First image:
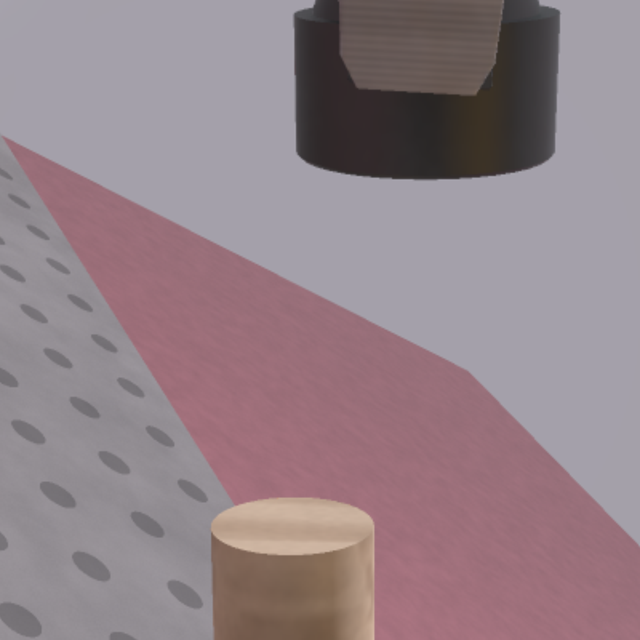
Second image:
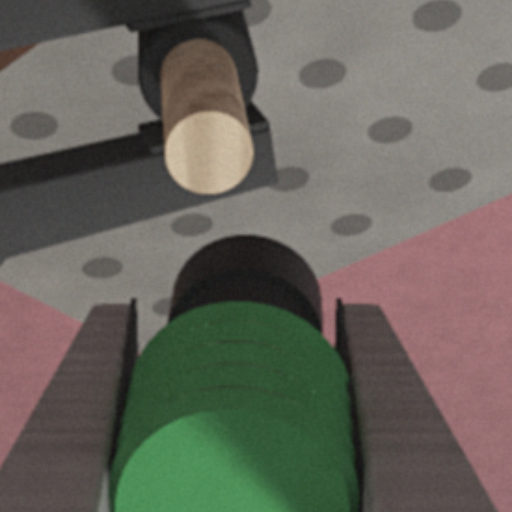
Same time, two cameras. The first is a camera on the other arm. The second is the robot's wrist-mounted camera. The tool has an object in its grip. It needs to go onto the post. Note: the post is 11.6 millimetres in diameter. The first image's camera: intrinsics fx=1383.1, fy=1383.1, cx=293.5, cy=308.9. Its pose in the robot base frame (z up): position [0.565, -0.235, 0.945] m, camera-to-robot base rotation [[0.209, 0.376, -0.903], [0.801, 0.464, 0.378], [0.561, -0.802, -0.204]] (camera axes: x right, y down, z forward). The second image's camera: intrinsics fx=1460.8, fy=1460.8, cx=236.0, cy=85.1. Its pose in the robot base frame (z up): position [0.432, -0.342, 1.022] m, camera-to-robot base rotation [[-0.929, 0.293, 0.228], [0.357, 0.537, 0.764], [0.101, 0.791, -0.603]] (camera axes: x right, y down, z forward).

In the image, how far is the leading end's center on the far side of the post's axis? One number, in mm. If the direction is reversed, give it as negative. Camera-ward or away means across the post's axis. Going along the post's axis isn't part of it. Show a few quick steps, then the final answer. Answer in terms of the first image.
The first image: leading end at (424, 153), post at (292, 524)
The second image: leading end at (246, 302), post at (209, 153)
Let g be the gap along the axis, d the offset away from the first image's camera, and s the offset to the right in the first image
s ≈ 9.3 mm
In the first image it looks 25.0 mm out along the axis: 0.94 g + 0.35 d - 0.02 s = 25.0
In the second image it looks 2.0 mm across the axis (right is positive): 1.0 d - 0.02 s = 2.0
Solving: g = 26.0 mm, d = 2.2 mm
So: 2.2
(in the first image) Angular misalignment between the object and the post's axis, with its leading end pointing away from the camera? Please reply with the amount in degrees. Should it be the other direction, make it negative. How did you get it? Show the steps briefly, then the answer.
If it were straight, the object would be seen about 85° from end-on
It's seen about 79° from end-on
Its rear end leans 85 - 79 = 6° closer to the camera, so its leading end points farther from the camera
So: 6
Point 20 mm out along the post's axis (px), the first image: (288, 246)
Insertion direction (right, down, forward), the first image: [0.01, 0.98, 0.20]
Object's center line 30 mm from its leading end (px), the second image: (237, 442)
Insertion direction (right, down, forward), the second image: [-0.07, -0.30, 0.95]
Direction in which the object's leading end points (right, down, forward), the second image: [0.04, -0.31, 0.95]
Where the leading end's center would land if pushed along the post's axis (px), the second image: (232, 215)
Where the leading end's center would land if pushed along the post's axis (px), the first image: (421, 514)
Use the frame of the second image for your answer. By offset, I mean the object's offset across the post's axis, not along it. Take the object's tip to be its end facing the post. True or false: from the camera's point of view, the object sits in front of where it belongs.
False
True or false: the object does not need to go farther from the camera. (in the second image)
True
